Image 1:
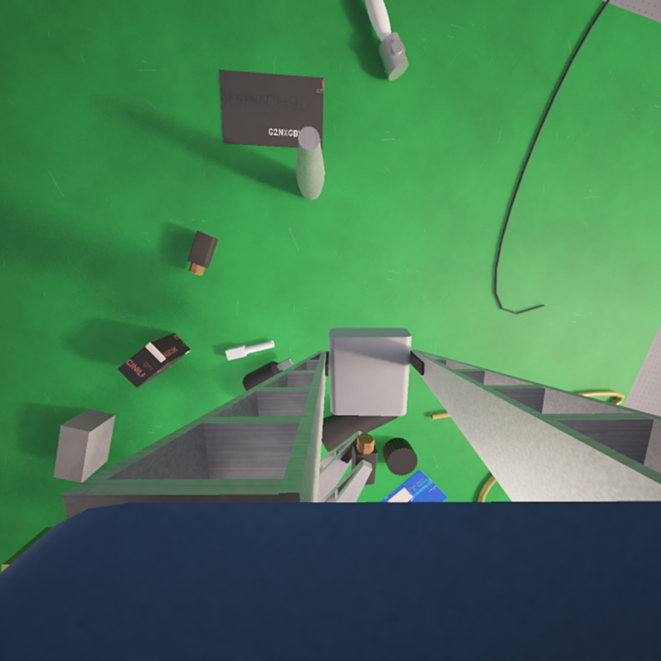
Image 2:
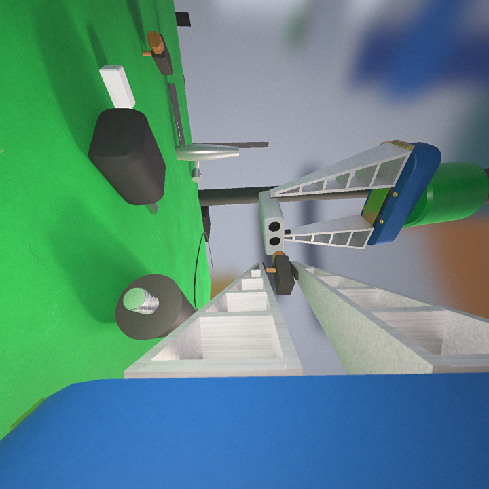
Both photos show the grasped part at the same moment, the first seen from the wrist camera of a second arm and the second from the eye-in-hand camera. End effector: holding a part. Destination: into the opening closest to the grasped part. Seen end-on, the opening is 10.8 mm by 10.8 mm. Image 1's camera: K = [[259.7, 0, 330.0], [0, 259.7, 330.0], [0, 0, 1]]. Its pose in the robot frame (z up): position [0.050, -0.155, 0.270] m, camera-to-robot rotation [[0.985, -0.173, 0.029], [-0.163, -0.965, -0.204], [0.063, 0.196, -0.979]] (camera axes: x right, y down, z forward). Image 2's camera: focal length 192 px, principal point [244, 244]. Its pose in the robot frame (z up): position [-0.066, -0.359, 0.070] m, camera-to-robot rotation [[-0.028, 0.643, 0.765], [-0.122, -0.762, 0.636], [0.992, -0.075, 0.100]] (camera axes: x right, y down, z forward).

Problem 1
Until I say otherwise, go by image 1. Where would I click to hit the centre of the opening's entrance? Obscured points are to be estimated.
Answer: [373, 408]
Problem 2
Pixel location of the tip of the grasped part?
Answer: [365, 438]
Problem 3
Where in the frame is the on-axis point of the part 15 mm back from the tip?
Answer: [364, 456]
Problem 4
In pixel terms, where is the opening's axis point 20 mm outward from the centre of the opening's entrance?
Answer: [372, 434]
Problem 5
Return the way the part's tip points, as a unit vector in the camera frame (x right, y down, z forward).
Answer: [0.02, -0.95, -0.31]
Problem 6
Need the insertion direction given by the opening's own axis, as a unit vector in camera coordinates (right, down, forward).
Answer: [-0.02, -0.96, -0.29]
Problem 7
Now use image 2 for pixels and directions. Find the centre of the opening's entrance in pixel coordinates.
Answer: [274, 241]
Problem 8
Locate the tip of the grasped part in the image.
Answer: [278, 255]
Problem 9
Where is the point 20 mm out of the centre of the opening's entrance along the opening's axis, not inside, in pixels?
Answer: [278, 256]
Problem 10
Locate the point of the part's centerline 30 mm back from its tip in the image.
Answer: [284, 283]
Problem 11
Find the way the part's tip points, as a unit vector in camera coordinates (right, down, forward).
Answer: [0.00, -0.64, 0.77]
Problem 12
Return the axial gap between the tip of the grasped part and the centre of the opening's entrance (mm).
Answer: 23.5 mm
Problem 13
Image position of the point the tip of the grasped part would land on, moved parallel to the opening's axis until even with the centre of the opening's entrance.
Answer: [274, 237]
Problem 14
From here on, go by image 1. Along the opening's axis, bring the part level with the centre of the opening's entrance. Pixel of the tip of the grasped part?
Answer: [366, 408]
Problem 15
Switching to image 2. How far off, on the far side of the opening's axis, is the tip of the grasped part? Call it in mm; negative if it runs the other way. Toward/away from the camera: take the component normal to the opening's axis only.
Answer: -4.6
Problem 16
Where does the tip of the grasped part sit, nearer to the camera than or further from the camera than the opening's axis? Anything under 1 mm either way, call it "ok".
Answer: nearer
